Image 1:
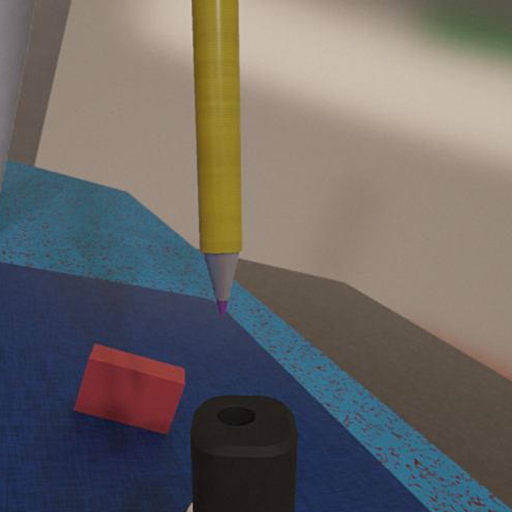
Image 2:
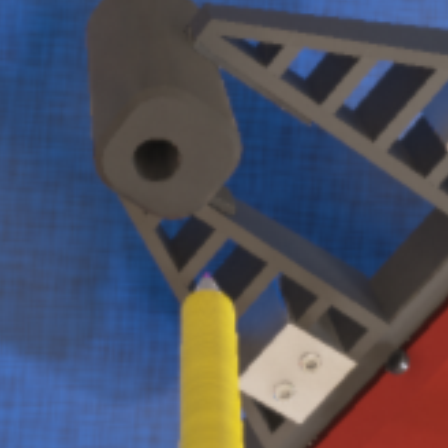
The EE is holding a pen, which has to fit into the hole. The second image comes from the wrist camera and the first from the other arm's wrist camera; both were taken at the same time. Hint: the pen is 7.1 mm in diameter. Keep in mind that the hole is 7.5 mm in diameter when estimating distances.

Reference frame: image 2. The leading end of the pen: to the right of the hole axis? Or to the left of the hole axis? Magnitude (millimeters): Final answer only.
right, 4.3 mm

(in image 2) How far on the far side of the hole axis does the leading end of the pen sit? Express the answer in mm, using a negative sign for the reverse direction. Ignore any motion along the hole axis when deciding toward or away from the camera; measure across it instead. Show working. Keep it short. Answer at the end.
Image 2: leading end at [206, 275], hole at [156, 160]
Image 1: leading end at [222, 315], hole at [236, 414]
Let g be the gap along the axis, d the offset away from image 2's camera, and s the offset to the right in image 2
s ≈ 4.3 mm
In image 2 it looks 17.2 mm out along the axis: 0.44 g + 0.9 d - 0.02 s = 17.2
In image 1 it looks 16.4 mm out along the axis: 0.86 g - 0.37 d - 0.36 s = 16.4
Solving: g = 24.1 mm, d = 7.4 mm
Final answer: 7.4

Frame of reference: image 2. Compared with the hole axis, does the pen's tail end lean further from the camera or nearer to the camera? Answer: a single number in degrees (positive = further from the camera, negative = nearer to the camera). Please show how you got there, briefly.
Leading end at [206, 275]
30 mm back along its center line: [209, 391]
If it were straight, that would be at [233, 402]
The difference has a component of 13.8 px nearer to the camera
At about 6.91 px/mm, that's 13.8 / 6.91 = 2.0 mm
Its tail end leans asin(2.0 / 30) = 4° that way, so its leading end points further from the camera
Final answer: -4

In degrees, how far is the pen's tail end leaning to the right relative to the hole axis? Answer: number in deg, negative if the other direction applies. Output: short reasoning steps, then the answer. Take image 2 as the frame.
Leading end at [206, 275]
30 mm back along its center line: [209, 391]
If it were straight, that would be at [233, 402]
The difference has a component of 21.2 px to the left
At about 8.26 px/mm, that's 21.2 / 8.26 = 2.6 mm
Its tail end leans asin(2.6 / 30) = 5° that way, so its leading end points to the right
Final answer: -5
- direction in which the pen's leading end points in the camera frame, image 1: [0.03, 0.98, 0.19]
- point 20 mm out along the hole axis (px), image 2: [166, 220]
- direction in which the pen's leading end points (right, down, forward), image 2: [0.09, -0.33, 0.94]
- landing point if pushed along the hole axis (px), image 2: [190, 197]
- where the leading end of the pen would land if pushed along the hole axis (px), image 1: [224, 438]
